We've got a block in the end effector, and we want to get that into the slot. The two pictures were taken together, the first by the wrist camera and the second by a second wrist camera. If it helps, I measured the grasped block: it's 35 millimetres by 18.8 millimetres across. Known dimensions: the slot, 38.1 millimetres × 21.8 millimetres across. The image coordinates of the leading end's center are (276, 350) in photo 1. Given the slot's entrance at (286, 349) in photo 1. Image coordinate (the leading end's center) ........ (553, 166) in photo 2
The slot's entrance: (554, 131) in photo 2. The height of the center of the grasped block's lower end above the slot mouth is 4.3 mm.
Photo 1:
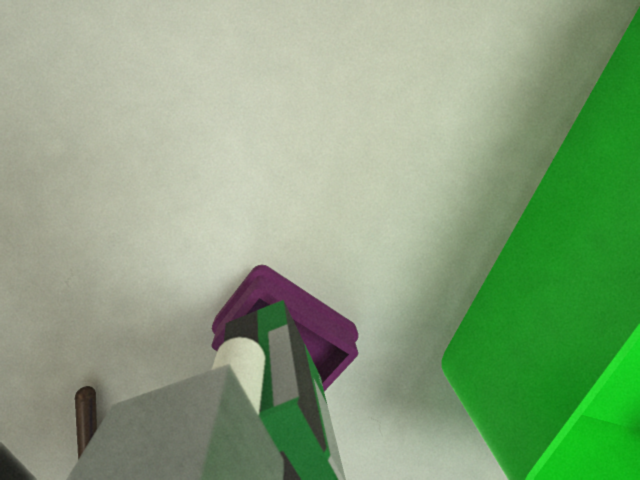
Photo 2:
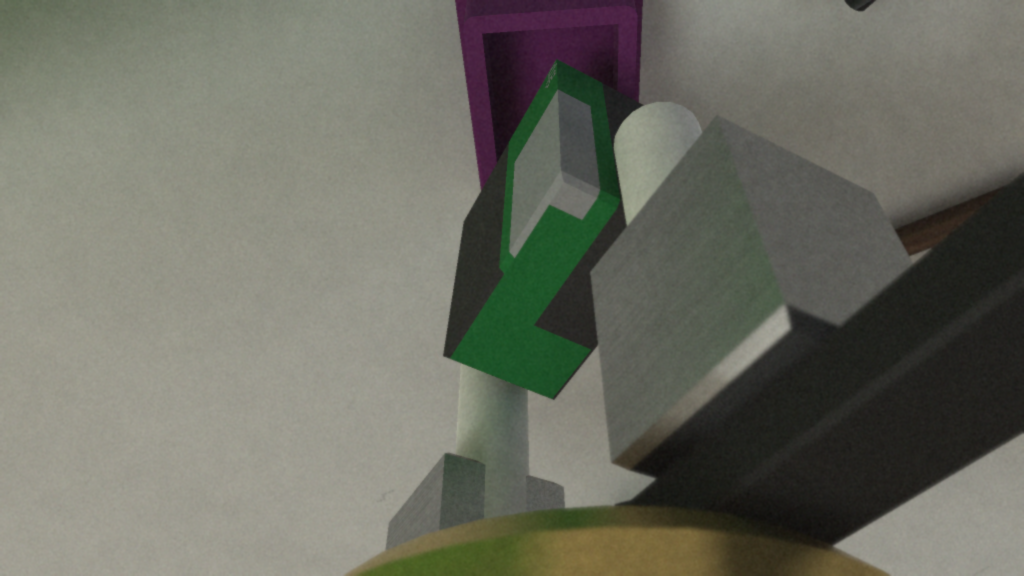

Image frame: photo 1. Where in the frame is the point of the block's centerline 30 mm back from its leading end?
(284, 431)

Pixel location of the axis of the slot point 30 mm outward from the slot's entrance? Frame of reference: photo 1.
(286, 421)

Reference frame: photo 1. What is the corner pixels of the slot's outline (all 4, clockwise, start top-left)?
(259, 298), (349, 354), (311, 395), (221, 345)

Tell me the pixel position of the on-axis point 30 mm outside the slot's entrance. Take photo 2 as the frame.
(559, 242)

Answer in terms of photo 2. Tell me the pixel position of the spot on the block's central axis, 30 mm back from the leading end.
(556, 265)

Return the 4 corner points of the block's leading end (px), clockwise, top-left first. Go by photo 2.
(558, 63), (647, 110), (550, 253), (470, 217)

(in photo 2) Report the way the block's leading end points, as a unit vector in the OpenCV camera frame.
[0.03, -0.61, 0.79]

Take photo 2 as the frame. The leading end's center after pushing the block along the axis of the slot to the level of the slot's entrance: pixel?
(553, 152)

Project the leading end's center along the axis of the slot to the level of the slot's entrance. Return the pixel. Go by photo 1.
(276, 342)

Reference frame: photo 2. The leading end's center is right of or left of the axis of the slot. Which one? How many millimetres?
left, 0.4 mm

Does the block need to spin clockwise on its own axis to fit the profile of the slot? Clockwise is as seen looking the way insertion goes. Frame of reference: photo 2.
no

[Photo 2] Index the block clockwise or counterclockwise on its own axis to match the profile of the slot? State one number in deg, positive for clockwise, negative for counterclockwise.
-32

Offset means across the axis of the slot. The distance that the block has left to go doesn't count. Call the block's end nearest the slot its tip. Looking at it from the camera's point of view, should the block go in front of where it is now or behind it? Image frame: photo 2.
front

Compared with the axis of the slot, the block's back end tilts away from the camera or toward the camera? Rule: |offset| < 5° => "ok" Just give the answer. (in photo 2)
toward

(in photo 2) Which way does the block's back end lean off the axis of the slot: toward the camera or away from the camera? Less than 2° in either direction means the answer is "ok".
toward

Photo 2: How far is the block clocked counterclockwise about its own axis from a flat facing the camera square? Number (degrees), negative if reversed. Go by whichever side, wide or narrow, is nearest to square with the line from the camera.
-31

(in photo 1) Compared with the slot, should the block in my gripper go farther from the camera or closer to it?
It should go farther from the camera.

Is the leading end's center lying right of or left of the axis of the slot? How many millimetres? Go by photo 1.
left, 3.5 mm
